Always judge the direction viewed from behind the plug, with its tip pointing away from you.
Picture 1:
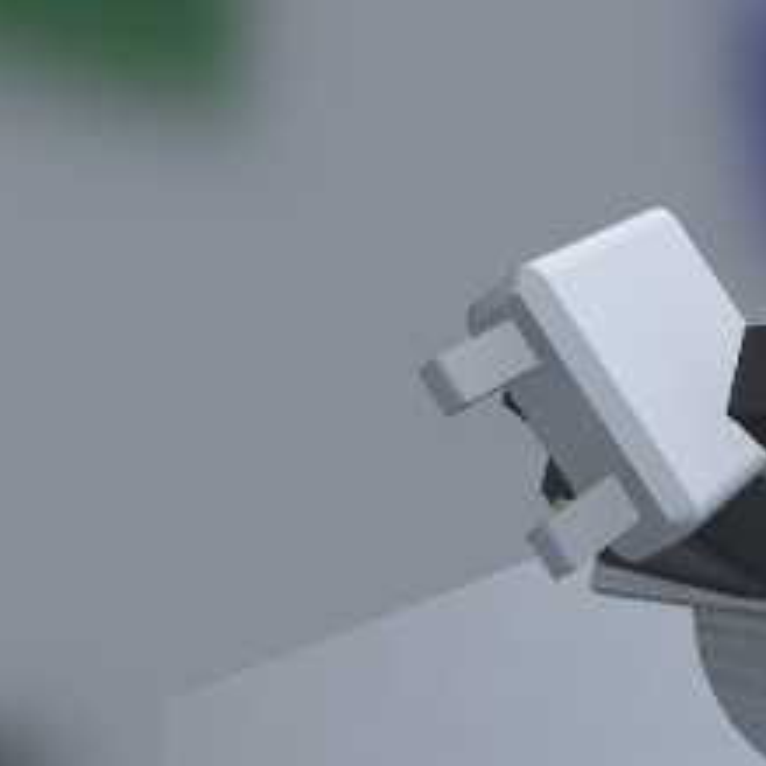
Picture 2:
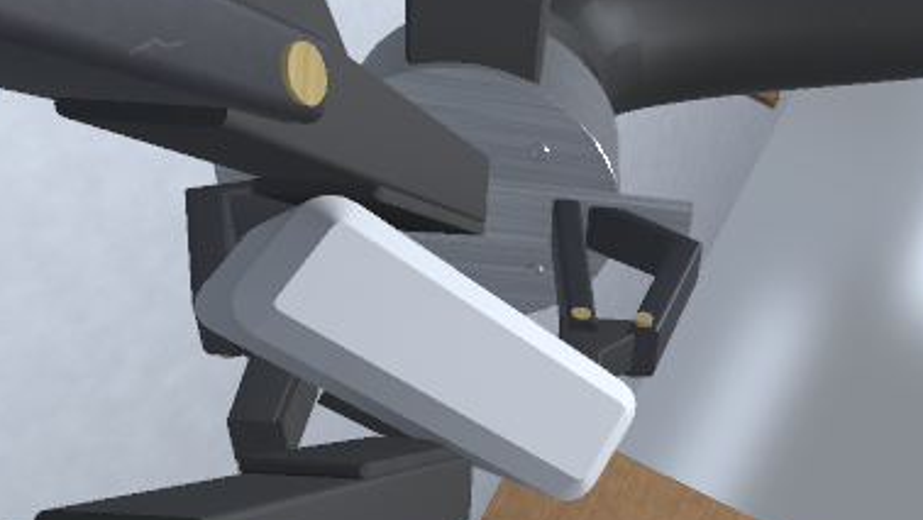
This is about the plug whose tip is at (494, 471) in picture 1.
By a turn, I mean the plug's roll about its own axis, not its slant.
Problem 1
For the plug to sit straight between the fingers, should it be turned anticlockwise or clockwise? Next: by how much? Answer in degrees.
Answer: anticlockwise, 30°

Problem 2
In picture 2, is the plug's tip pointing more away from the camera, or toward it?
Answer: away

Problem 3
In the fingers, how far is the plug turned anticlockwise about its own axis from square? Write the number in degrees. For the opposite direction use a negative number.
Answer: -30
